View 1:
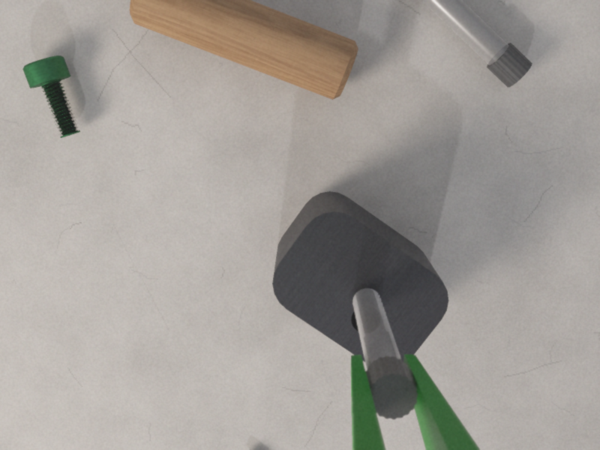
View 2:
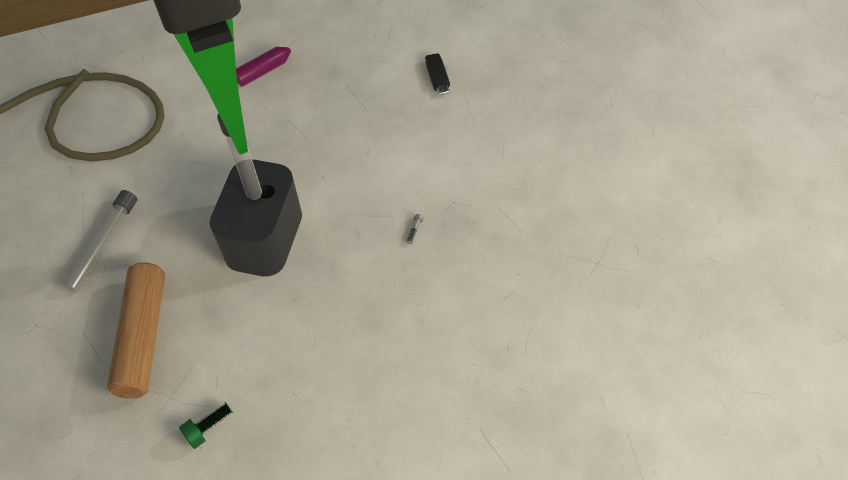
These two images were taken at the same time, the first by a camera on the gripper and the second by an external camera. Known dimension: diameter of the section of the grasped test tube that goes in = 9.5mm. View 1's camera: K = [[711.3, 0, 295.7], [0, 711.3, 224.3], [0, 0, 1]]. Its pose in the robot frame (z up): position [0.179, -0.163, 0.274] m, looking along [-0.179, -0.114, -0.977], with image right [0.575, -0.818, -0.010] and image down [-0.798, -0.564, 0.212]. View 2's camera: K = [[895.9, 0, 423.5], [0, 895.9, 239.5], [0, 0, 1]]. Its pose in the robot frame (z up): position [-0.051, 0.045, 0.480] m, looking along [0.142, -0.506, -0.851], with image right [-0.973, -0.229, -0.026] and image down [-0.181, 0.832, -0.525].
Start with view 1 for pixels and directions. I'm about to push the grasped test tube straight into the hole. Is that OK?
No. Shift the grasped test tube 1.8 mm left and 7.0 mm away from the camera. Then guide it straight in.
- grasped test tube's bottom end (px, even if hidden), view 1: x=366, y=300
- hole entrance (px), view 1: x=365, y=319
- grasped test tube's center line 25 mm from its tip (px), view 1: x=373, y=326
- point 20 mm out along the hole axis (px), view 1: x=371, y=341
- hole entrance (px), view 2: x=266, y=191
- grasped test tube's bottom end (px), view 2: x=254, y=193
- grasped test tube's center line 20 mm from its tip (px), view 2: x=247, y=174
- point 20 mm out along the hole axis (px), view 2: x=260, y=171
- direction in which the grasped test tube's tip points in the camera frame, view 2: [0.03, 0.52, 0.85]
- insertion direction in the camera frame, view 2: [0.03, 0.52, 0.85]
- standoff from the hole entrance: 1.7 mm
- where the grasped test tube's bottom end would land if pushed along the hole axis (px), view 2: x=254, y=195
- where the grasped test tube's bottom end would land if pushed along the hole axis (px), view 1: x=366, y=299
